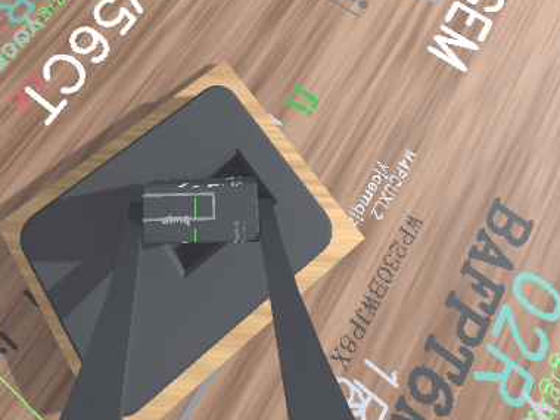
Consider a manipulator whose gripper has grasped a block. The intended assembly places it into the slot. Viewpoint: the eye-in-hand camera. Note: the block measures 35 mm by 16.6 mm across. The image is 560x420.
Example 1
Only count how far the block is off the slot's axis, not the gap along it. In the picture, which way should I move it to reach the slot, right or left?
right
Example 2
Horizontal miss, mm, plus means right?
-2.4 mm
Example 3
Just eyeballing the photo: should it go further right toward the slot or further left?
It should go further right.
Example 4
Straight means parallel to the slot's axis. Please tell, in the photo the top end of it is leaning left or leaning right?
left
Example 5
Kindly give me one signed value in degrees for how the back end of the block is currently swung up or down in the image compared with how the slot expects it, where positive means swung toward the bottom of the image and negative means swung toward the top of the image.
+7°
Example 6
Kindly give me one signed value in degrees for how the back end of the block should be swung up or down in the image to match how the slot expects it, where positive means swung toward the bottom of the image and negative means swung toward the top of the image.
-7°
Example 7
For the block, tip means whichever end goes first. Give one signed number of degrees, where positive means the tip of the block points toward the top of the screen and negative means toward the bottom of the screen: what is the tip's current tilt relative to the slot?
7
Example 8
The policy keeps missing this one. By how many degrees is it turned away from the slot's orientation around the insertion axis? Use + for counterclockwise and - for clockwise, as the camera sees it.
-35°
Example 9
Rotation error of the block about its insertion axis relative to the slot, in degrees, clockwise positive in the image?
+35
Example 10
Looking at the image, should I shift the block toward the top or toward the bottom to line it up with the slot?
Shift it toward the bottom of the image.
